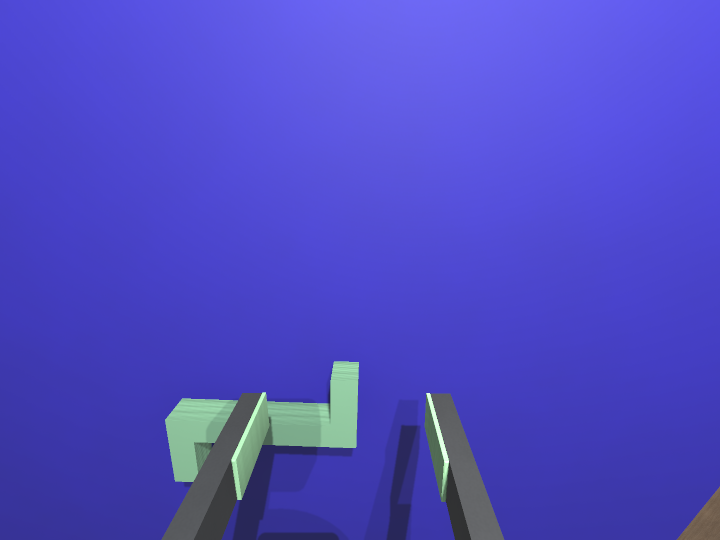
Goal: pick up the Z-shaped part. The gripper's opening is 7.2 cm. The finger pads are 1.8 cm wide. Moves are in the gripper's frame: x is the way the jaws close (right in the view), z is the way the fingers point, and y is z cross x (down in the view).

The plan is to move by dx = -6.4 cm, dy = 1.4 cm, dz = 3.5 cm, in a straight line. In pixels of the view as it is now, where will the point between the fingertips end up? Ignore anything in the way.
[238, 387]

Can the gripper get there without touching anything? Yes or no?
No
